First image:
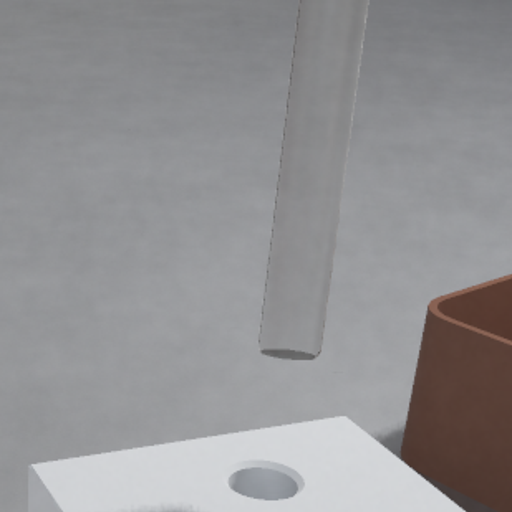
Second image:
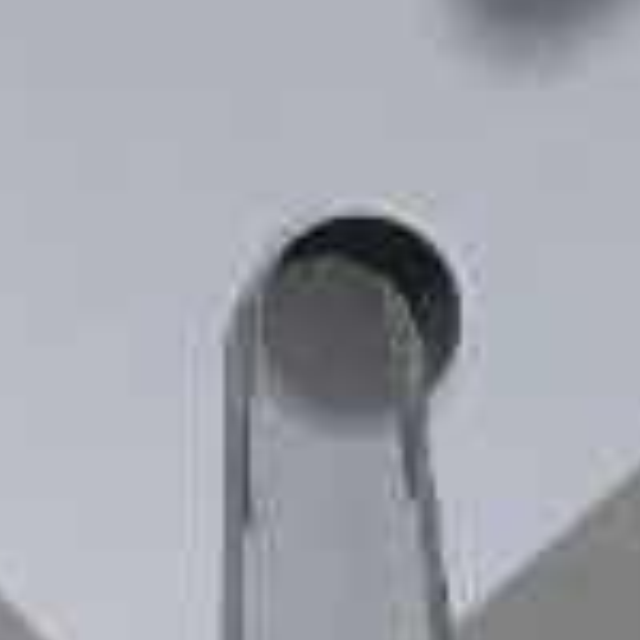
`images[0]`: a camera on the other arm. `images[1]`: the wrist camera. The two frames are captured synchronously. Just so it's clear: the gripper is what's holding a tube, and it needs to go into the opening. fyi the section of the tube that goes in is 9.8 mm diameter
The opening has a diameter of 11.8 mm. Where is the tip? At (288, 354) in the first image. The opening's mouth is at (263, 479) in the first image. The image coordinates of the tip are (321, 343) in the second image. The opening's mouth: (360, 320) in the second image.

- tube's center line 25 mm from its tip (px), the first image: (309, 192)
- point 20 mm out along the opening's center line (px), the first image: (276, 372)
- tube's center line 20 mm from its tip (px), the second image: (329, 502)
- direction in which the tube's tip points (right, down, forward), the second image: [-0.04, -0.54, 0.84]
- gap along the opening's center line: 24.4 mm
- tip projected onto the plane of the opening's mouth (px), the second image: (329, 283)
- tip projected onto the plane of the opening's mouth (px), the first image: (271, 487)
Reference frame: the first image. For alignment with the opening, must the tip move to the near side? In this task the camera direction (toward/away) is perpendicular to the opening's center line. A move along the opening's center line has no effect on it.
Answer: no
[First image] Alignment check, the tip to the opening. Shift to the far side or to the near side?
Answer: far side
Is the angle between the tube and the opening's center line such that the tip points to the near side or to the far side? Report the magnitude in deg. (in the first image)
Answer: 13° to the near side
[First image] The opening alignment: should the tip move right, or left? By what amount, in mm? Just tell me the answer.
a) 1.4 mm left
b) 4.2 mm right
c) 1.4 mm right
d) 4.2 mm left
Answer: a
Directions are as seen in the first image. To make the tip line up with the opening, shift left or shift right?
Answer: left
